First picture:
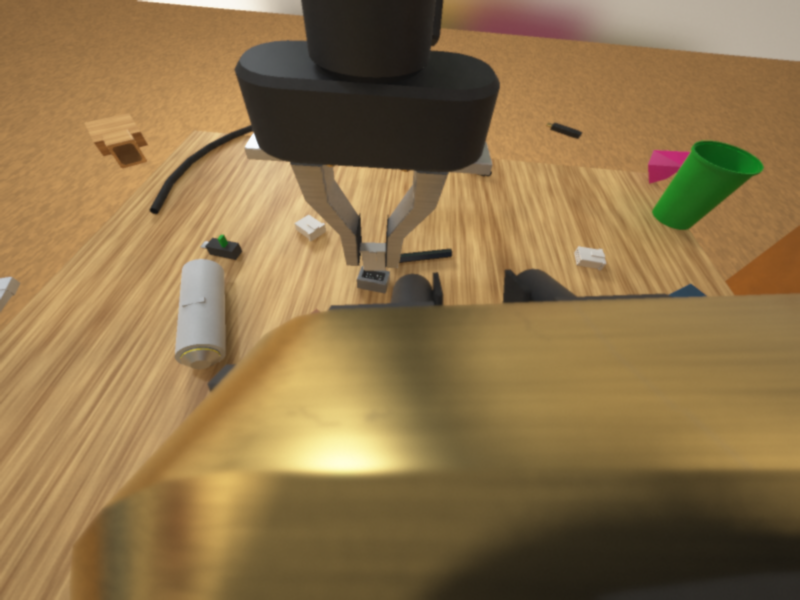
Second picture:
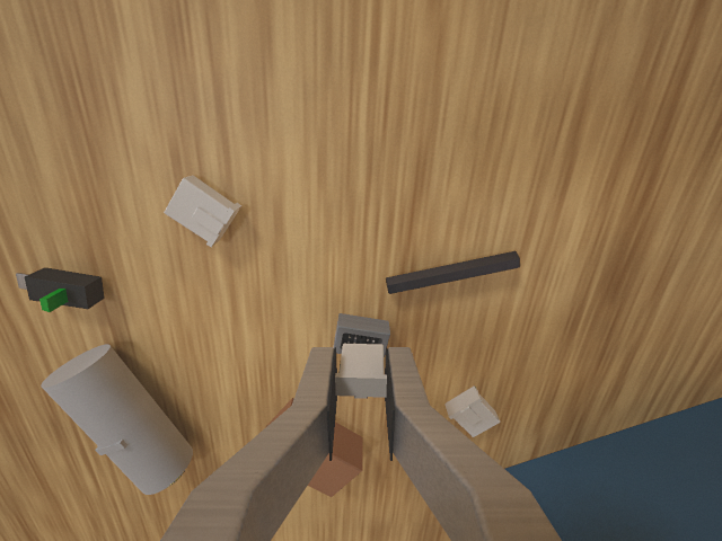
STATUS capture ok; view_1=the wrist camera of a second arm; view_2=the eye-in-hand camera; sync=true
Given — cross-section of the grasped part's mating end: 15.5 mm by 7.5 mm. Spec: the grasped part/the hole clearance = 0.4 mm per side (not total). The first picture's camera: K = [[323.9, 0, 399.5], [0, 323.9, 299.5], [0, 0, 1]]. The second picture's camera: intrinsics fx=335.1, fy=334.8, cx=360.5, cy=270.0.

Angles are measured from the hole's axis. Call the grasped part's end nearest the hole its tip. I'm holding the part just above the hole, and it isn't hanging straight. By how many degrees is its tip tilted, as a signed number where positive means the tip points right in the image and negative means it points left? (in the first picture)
3°

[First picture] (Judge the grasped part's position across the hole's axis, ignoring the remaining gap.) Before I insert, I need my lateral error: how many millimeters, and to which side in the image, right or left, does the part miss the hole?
0.9 mm, right

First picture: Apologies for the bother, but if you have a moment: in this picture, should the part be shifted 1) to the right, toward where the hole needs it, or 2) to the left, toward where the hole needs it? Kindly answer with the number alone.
2

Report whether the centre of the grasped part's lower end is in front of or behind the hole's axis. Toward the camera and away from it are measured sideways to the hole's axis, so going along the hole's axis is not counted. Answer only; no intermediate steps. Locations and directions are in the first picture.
Behind

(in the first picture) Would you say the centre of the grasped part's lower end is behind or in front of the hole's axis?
Behind

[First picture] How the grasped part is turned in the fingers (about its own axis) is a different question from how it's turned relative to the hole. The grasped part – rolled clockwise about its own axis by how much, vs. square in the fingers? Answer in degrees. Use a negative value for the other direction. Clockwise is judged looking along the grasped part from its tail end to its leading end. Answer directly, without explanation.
0

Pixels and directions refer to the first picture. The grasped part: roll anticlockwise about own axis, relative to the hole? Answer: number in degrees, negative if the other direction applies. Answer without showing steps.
10

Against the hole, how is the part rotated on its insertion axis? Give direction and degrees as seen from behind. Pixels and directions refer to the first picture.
Anticlockwise 10°
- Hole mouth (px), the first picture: (373, 275)
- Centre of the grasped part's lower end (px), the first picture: (374, 266)
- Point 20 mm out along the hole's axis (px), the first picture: (373, 255)
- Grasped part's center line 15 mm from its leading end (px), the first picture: (373, 251)
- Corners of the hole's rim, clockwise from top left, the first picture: (364, 268), (385, 273), (383, 281), (361, 277)
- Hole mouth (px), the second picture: (361, 344)
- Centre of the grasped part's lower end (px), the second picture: (363, 351)
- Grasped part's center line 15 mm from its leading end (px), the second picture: (361, 378)
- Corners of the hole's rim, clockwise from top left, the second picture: (343, 332), (382, 338), (378, 355), (339, 349)
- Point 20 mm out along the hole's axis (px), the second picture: (361, 378)
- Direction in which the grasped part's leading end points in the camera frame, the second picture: [0.04, -0.40, 0.92]
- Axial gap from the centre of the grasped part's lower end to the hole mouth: 7.0 mm
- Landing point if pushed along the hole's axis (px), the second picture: (363, 340)
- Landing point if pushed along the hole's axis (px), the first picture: (374, 273)
